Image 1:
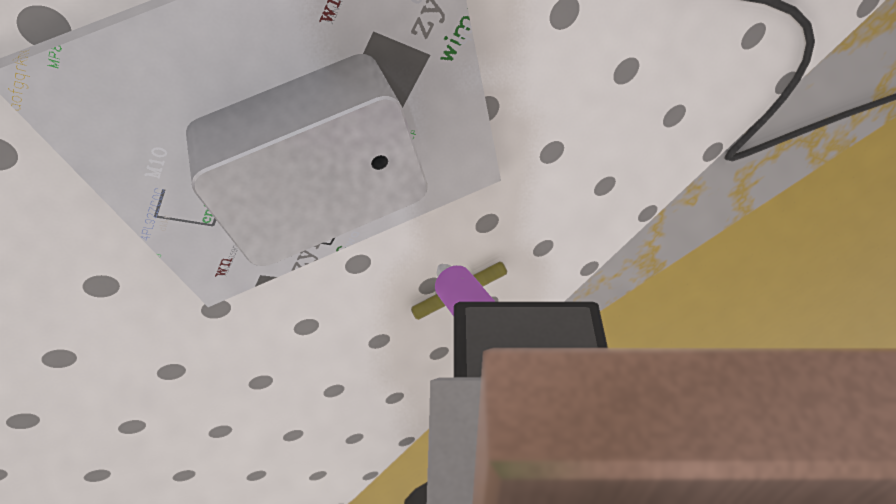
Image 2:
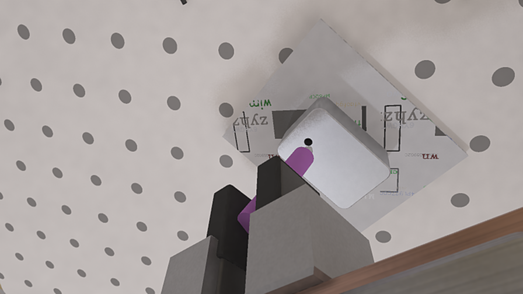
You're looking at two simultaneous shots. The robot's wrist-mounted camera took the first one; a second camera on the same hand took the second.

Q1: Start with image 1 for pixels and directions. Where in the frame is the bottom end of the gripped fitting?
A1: [441, 267]

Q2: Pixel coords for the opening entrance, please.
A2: [379, 162]

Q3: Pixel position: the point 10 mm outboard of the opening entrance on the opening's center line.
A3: [391, 187]

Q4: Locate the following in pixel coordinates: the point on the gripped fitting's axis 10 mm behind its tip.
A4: [458, 289]

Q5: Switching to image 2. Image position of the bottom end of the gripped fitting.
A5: [310, 148]

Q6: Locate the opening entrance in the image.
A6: [308, 142]

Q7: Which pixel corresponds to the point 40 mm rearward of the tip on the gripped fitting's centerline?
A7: [264, 205]

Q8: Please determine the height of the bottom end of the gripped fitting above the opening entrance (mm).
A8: 30.0 mm

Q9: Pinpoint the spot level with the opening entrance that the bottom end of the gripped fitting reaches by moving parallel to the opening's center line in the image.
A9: [318, 124]

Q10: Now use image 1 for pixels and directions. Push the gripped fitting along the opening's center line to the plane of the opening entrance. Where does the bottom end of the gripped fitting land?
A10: [402, 187]

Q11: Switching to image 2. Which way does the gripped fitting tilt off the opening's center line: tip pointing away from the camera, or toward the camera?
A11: Toward

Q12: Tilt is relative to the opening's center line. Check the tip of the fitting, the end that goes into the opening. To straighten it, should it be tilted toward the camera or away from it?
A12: Away from it

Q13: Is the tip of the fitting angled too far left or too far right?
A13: Too far right

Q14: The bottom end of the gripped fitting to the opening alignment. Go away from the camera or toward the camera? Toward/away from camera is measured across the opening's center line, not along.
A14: Away

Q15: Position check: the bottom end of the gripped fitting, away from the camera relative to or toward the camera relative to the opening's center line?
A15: Toward

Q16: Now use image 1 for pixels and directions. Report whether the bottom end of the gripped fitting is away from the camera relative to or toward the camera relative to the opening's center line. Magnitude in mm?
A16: Away, 10.8 mm

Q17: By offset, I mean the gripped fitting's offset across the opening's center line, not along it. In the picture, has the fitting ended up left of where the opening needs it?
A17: No

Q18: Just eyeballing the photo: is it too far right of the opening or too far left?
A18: It's too far right.
